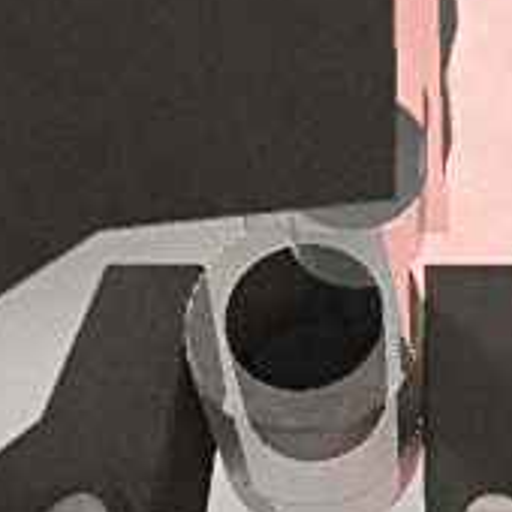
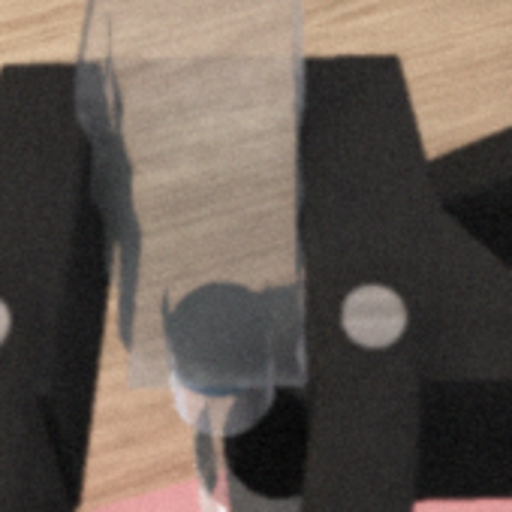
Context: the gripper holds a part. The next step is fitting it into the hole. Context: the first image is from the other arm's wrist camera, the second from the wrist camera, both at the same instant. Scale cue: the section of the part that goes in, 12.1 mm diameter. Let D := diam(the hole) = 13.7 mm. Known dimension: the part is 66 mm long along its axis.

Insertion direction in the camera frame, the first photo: [0.01, 0.69, 0.72]
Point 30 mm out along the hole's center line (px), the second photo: (273, 296)
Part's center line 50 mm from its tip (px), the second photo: (201, 112)
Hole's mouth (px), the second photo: (280, 435)
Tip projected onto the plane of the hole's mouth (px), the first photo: (358, 246)
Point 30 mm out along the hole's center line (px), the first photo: (270, 93)
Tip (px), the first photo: (357, 227)
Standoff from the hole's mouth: 3 mm

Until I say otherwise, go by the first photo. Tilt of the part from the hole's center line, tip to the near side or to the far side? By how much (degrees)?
Far side, 1 degree
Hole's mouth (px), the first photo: (304, 314)

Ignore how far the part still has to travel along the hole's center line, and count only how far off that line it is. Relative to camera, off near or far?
Far

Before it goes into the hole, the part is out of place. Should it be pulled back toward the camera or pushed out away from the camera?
Pulled back
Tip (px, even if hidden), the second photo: (224, 384)
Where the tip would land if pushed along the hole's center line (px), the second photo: (225, 397)

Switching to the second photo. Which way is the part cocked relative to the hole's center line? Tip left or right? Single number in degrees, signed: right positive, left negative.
-1

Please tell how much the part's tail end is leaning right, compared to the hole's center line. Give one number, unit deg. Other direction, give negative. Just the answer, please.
+1
